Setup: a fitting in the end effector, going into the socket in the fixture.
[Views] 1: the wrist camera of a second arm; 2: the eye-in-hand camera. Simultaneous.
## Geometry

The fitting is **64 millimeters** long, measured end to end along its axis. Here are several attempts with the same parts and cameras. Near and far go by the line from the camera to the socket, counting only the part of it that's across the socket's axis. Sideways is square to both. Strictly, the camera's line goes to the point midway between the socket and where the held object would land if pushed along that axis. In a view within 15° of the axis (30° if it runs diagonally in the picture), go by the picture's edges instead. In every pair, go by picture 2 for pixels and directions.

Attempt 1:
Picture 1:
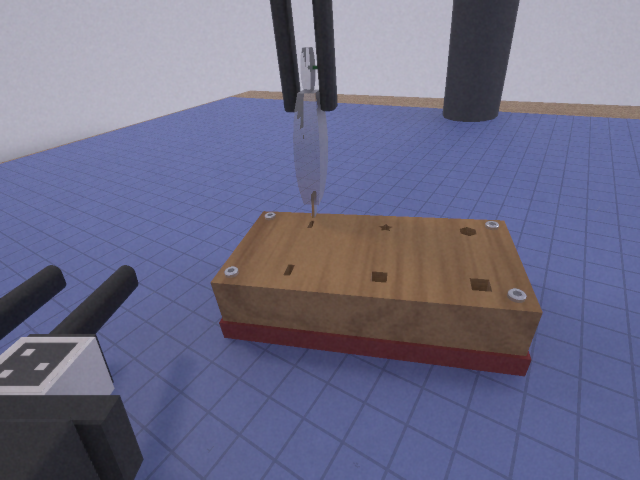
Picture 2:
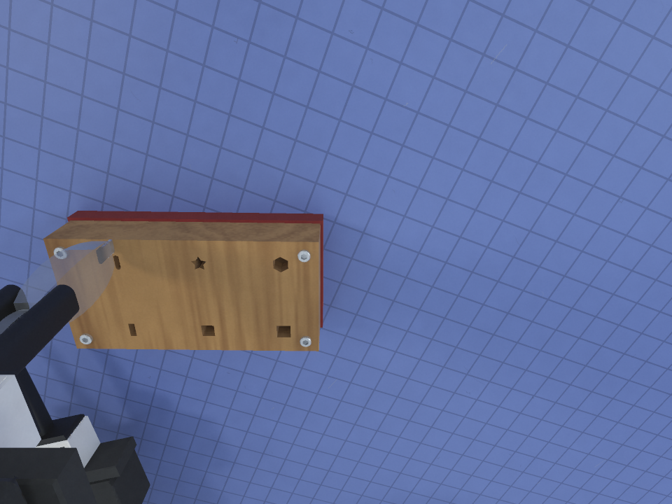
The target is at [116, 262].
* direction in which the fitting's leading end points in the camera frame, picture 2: [-0.05, -0.40, 0.92]
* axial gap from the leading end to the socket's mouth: 0.3 mm

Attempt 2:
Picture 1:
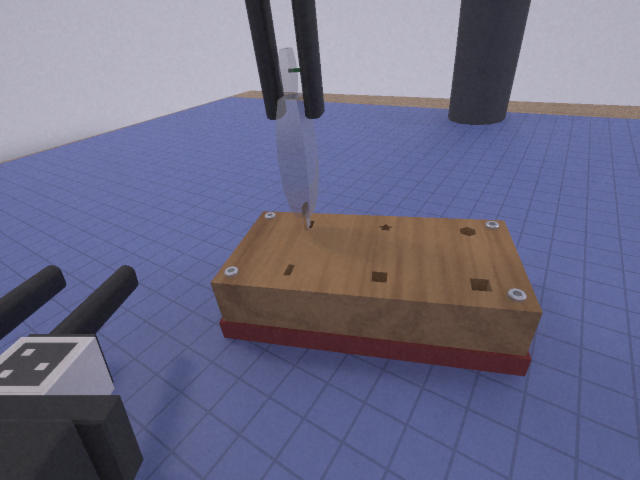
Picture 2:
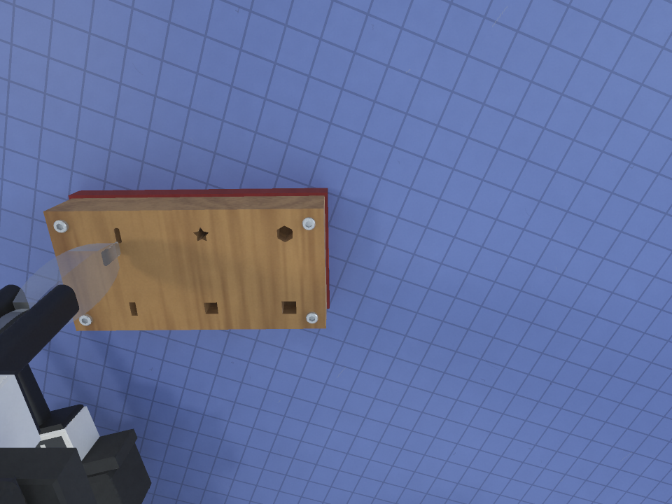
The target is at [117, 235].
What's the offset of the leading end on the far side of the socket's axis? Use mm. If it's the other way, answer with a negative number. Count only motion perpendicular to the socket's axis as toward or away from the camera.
2.7
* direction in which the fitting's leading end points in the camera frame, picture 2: [0.00, -0.38, 0.93]
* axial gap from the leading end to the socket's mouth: 1.2 mm

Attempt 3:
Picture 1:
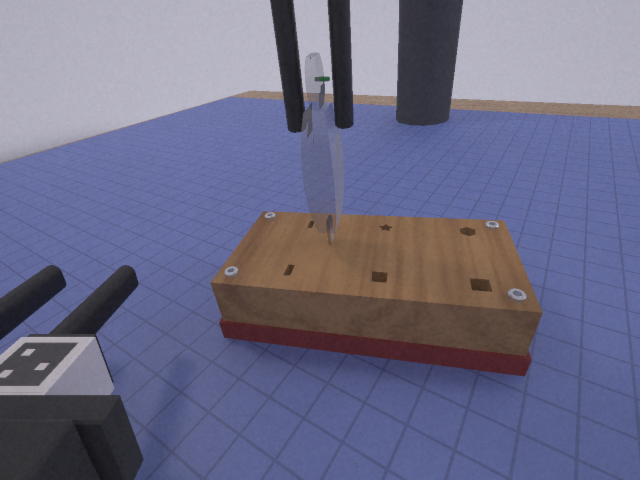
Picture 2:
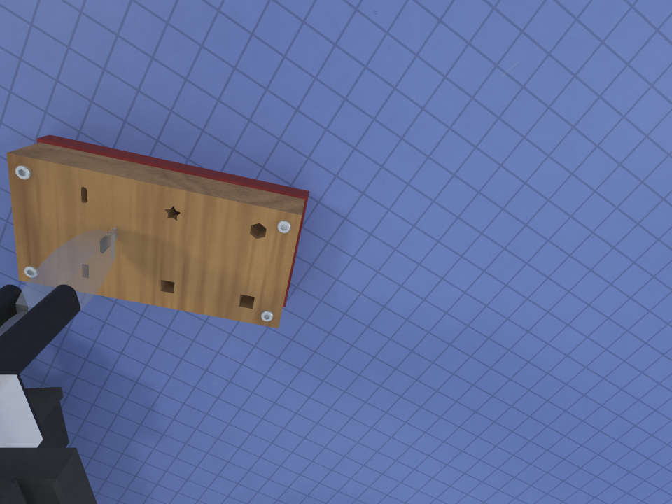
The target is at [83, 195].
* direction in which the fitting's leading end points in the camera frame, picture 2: [0.01, -0.50, 0.87]
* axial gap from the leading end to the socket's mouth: 0.4 mm

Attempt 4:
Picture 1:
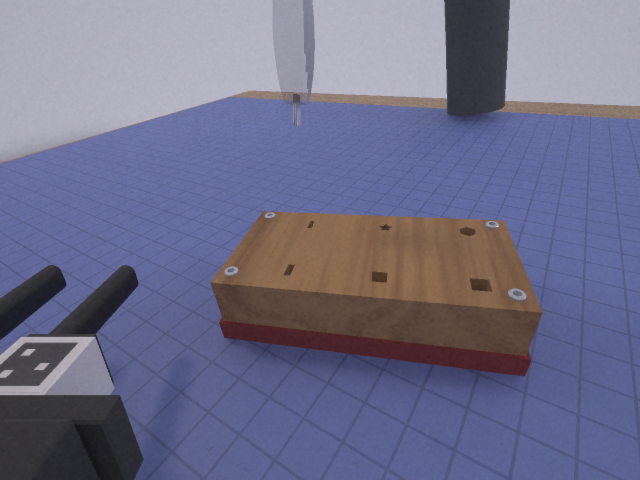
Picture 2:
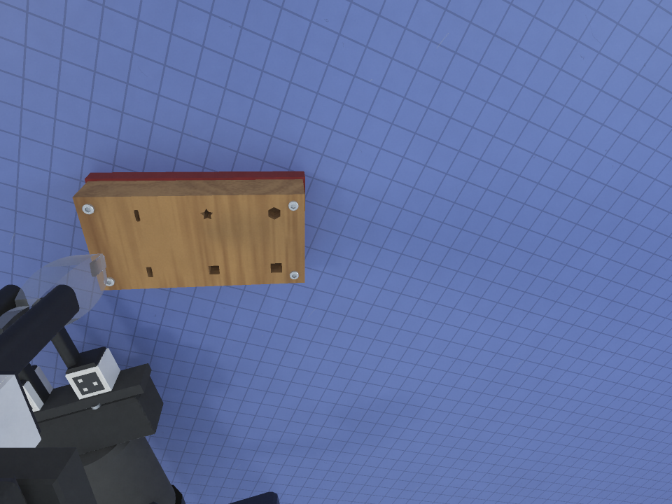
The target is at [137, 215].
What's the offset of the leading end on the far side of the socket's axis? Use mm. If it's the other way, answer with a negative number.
-0.3
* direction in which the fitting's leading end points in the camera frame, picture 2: [-0.13, -0.27, 0.95]
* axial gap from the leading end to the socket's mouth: 40.5 mm

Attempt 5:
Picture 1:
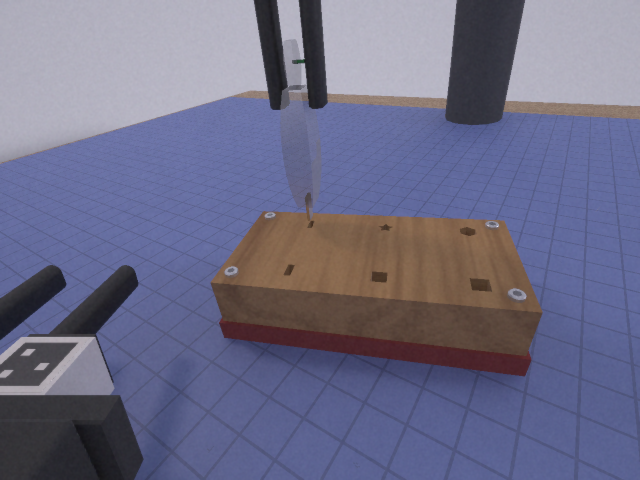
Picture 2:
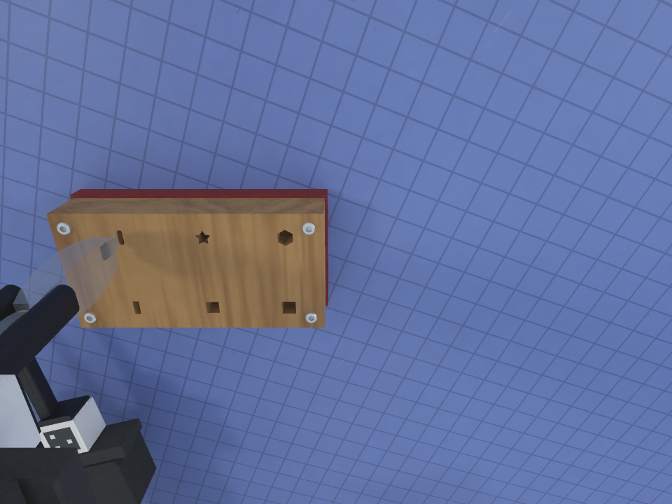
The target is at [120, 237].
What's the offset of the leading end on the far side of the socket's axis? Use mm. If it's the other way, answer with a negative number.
0.0
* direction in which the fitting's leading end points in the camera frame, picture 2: [0.00, -0.44, 0.90]
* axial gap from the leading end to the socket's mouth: 3.1 mm

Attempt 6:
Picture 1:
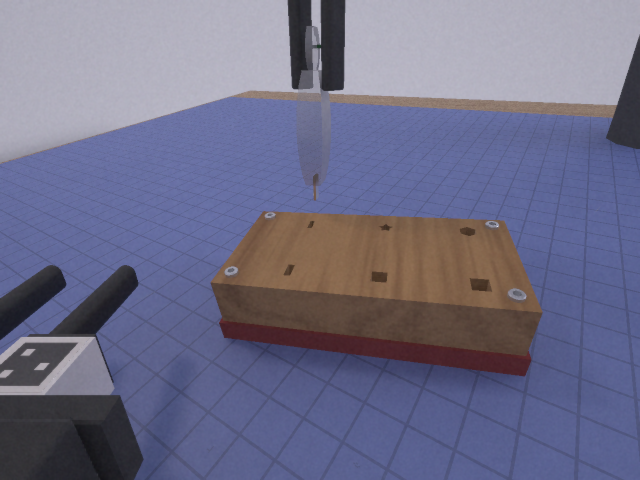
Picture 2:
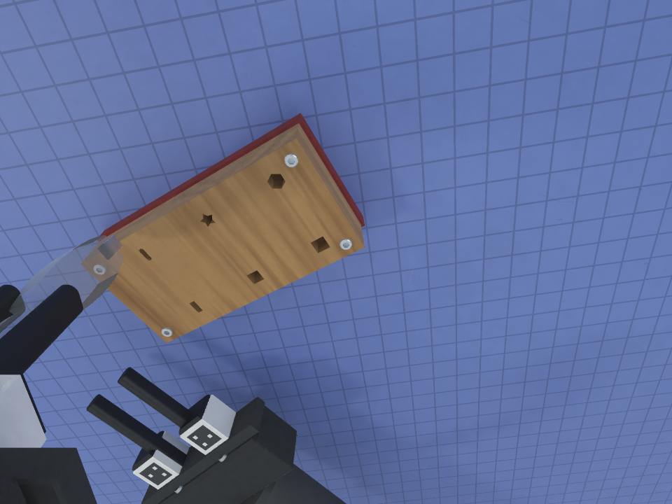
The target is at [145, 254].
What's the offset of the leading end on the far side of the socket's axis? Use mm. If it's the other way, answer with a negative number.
-4.0
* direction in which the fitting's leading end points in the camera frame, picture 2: [0.00, -0.44, 0.90]
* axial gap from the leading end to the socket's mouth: 6.3 mm
